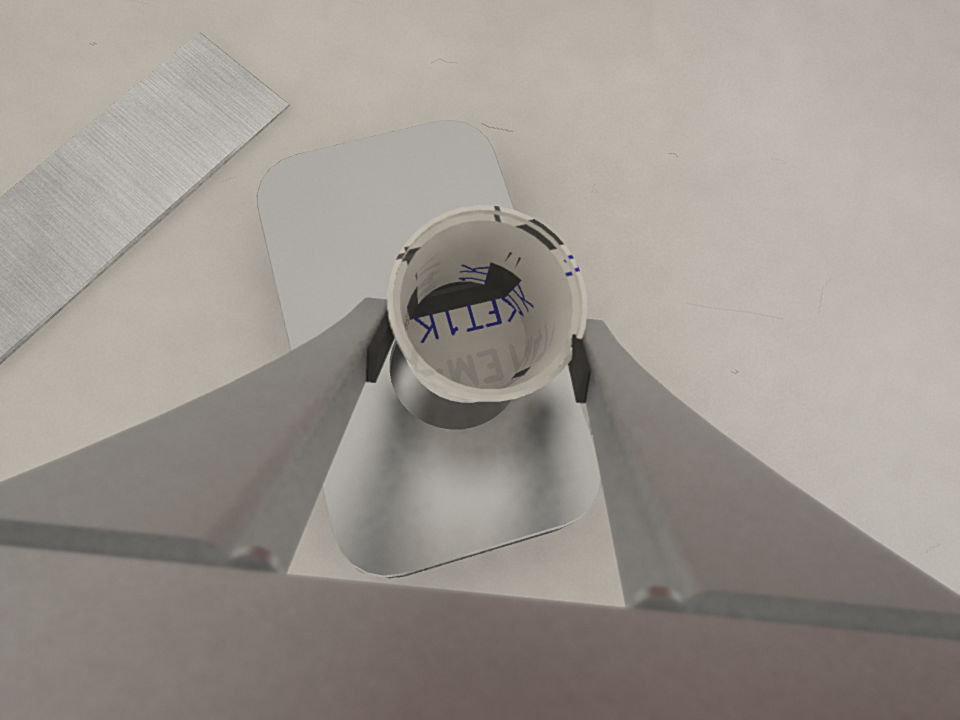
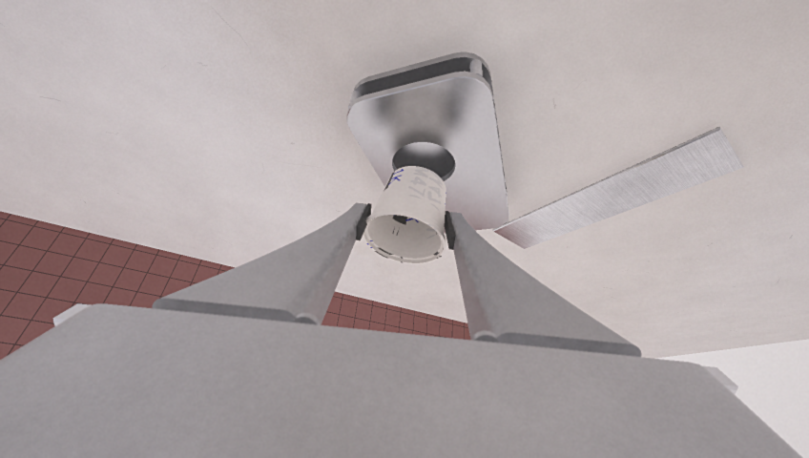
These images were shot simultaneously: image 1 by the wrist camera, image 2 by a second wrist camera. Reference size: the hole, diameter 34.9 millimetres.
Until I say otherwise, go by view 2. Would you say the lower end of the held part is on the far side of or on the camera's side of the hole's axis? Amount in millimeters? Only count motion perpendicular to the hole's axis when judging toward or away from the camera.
Far side, 2.3 mm

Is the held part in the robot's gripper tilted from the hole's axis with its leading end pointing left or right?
Right

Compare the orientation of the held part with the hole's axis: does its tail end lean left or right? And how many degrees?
Left, 7.2 degrees

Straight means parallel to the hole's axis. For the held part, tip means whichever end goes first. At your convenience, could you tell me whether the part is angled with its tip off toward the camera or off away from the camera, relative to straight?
Away
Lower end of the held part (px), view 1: (466, 339)
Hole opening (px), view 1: (455, 364)
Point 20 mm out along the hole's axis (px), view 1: (455, 340)
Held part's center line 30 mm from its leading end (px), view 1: (485, 306)
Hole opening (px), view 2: (423, 165)
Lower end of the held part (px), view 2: (416, 188)
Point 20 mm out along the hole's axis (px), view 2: (421, 194)
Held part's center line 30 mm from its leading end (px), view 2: (405, 232)
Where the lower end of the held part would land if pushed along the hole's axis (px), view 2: (418, 168)
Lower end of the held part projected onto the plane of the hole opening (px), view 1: (465, 356)

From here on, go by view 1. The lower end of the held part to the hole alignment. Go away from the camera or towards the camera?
Towards

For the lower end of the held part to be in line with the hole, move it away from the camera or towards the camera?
Towards
